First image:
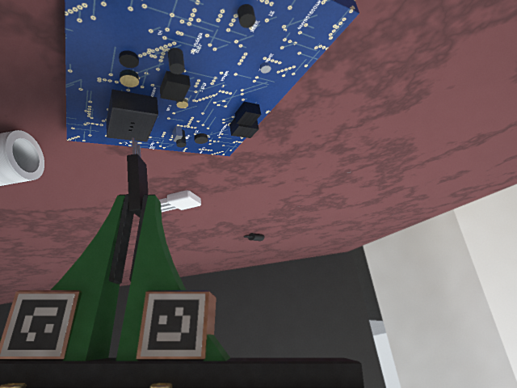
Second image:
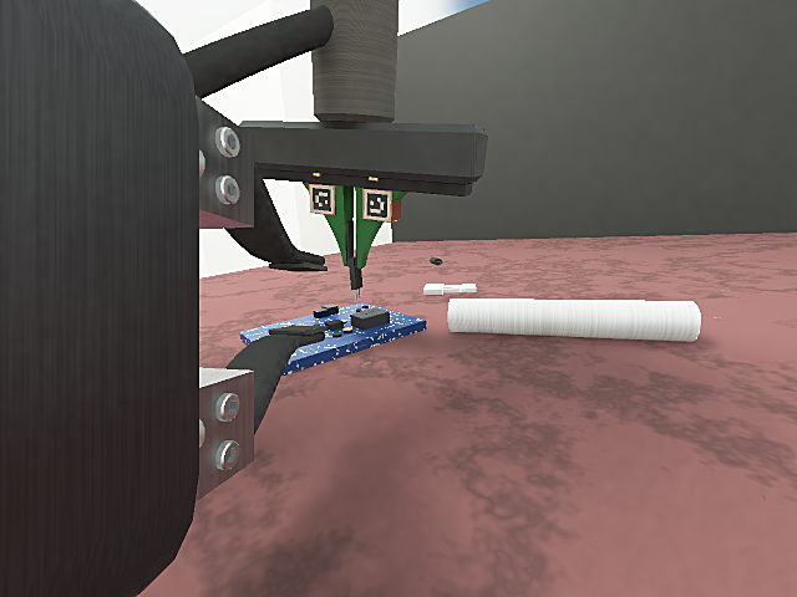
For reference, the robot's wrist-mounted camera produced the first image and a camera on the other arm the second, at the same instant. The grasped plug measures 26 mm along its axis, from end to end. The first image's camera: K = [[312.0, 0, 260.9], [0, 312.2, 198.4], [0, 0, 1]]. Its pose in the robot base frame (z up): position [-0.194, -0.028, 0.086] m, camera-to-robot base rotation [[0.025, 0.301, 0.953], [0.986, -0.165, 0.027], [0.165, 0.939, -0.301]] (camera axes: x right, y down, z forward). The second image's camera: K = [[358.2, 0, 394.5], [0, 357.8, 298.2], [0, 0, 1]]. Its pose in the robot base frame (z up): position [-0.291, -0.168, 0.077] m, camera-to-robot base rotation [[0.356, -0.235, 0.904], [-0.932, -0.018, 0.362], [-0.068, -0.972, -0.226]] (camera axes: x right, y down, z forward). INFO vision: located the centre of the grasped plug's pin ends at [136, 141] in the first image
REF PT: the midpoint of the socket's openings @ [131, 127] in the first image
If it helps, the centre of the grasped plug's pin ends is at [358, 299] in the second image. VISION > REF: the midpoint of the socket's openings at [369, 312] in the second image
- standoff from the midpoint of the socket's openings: 10.5 mm
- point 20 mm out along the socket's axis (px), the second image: [366, 282]
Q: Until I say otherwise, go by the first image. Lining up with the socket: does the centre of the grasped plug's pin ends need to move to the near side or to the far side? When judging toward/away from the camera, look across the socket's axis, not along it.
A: far side
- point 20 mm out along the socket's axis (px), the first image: [133, 175]
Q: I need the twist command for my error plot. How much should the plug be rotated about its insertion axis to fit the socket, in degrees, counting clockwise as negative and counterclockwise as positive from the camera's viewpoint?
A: -29.5°
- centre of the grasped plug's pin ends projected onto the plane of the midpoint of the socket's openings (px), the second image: [359, 315]
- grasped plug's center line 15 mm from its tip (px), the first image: [138, 181]
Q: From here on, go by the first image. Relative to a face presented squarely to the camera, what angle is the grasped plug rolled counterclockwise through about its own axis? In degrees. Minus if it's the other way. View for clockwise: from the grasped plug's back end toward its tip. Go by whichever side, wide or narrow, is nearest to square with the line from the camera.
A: 18.9
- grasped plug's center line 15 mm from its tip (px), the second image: [355, 275]
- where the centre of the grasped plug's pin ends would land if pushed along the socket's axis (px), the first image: [134, 116]
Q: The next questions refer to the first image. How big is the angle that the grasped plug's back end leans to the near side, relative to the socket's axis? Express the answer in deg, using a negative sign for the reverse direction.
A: 0.0
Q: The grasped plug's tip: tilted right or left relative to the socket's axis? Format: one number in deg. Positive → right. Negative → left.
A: 0.0
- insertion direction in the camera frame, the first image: [-0.17, -0.94, 0.30]
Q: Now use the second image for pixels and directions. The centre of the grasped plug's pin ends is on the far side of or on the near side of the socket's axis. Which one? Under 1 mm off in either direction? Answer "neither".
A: near side
